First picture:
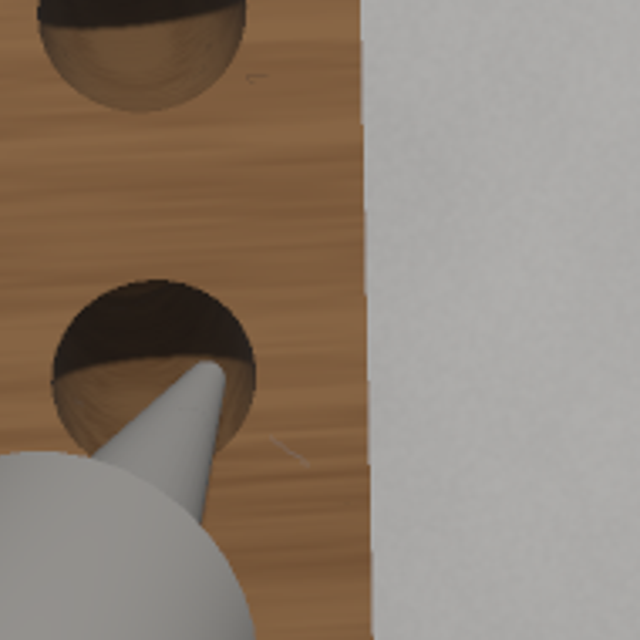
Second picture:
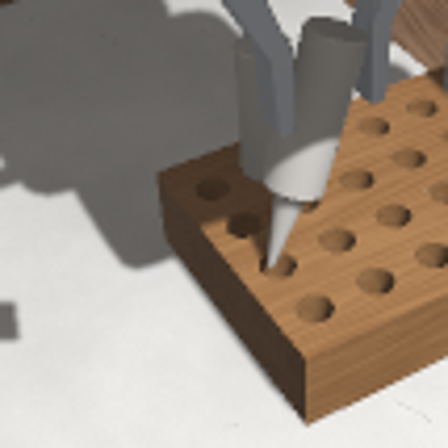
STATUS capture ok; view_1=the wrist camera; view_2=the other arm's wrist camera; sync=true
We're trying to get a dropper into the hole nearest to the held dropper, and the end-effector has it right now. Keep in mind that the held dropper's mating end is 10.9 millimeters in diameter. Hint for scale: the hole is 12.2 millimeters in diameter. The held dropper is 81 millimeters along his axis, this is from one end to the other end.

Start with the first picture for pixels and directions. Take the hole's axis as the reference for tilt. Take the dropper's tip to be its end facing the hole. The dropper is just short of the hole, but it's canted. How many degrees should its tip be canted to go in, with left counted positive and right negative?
+18°
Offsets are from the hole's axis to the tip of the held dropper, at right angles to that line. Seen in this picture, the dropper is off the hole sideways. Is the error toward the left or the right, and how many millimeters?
Toward the right, 3.1 mm
